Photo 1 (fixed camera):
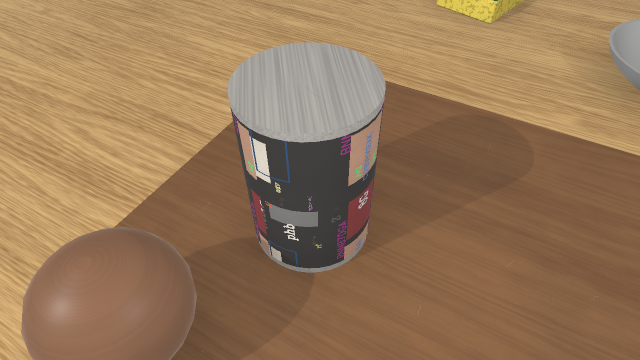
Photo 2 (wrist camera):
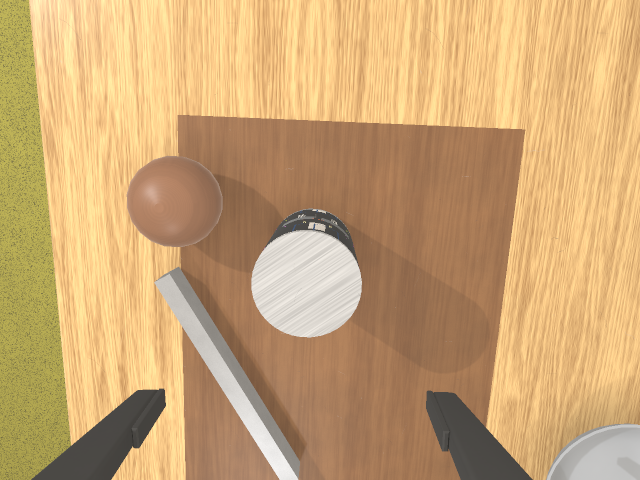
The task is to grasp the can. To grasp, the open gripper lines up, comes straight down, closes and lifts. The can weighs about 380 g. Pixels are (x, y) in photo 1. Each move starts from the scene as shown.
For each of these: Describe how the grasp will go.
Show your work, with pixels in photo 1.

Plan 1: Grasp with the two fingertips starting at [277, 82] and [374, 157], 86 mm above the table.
Way in: clear.
The fingers overlap it by 24 mm from their tips.
Width at the pads: 72 mm
Once gripped, the pads press on it about 5° from head-on.
Weight: about 380 g
Center of mass: [309, 164], 8 mm horizontally from the middle of where it's gripped
The pads can hold that.
Answer: It's held firmly, and lifts cleanly.

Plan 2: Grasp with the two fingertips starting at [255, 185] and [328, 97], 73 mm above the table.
Way in: clear.
The fingers overlap it by 37 mm from their tips.
Width at the pads: 72 mm
Once gripped, the pads press on it about 10° from head-on.
Weight: about 380 g
Center of mass: [309, 164], 8 mm horizontally from the middle of where it's gripped
The pads can hold that.
Answer: It's held firmly, and lifts cleanly.

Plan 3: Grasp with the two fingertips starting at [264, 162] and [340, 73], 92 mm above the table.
Way in: clear.
The fingers overlap it by 18 mm from their tips.
Width at the pads: 73 mm
Once gripped, the pads press on it head-on.
Weight: about 380 g
Center of mass: [309, 164], 1 mm horizontally from the middle of where it's gripped
The pads can hold that.
Answer: It's held firmly, and lifts cleanly.

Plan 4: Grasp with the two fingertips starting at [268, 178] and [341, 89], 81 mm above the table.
Way in: clear.
The fingers overlap it by 29 mm from their tips.
Width at the pads: 73 mm
Once gripped, the pads press on it head-on.
Weight: about 380 g
Center of mass: [309, 164], 2 mm horizontally from the middle of where it's gripped
The pads can hold that.
Answer: It's held firmly, and lifts cleanly.
